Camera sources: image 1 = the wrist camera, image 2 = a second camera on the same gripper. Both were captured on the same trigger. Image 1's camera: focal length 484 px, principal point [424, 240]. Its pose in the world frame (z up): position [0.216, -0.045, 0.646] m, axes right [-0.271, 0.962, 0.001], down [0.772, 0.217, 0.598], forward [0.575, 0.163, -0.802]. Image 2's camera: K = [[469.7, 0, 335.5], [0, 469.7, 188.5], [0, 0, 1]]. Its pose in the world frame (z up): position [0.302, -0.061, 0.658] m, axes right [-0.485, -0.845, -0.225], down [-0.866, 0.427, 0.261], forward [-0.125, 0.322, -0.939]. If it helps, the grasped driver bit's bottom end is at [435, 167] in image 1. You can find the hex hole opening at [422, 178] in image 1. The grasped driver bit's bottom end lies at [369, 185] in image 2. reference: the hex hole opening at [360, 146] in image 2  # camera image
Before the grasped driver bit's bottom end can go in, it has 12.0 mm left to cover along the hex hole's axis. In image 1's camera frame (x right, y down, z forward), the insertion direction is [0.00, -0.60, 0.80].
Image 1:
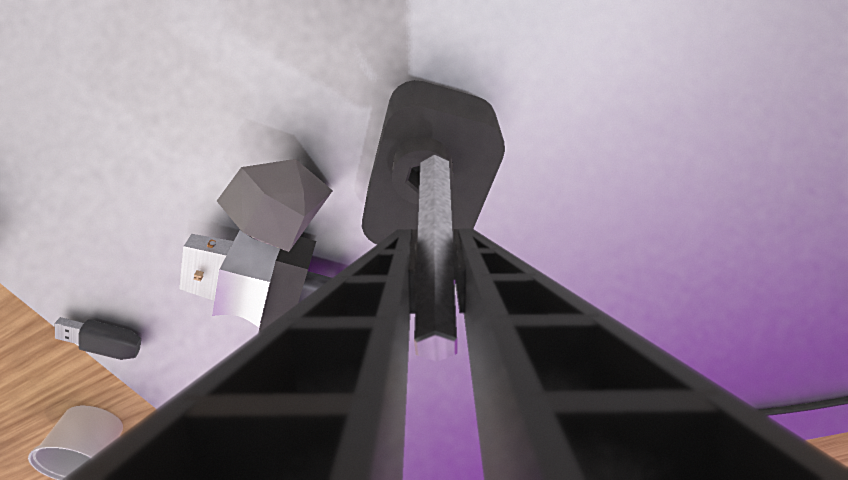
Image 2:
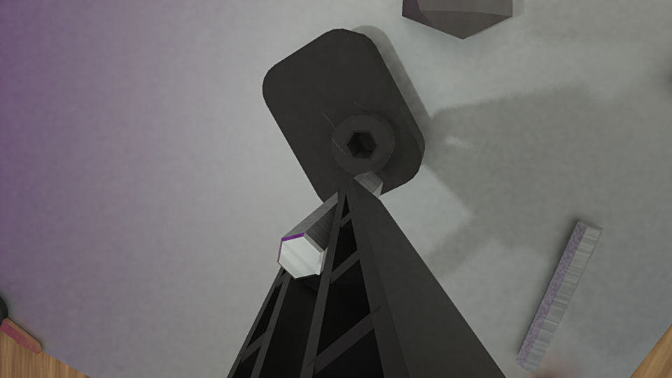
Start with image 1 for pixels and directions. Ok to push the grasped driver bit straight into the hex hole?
Not yet. Swing the grasped driver bit's rear end 4° toward the viewer, pivoting on its tip. Turn it 19° clockwise, as seen from its rear end. Move the grasped driver bit 3.9 mm to the left and 10.2 mm away from the viewer. Then slide it straight in.
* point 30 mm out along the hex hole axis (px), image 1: [422, 232]
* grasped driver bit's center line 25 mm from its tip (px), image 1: [435, 220]
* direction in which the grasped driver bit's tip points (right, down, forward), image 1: [0.01, -0.65, 0.76]
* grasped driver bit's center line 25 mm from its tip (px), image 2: [350, 204]
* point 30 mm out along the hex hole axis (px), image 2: [341, 165]
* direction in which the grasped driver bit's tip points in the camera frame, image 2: [0.26, -0.21, 0.94]
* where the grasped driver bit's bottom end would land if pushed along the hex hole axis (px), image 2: [374, 175]
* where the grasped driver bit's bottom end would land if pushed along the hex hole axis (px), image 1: [434, 149]
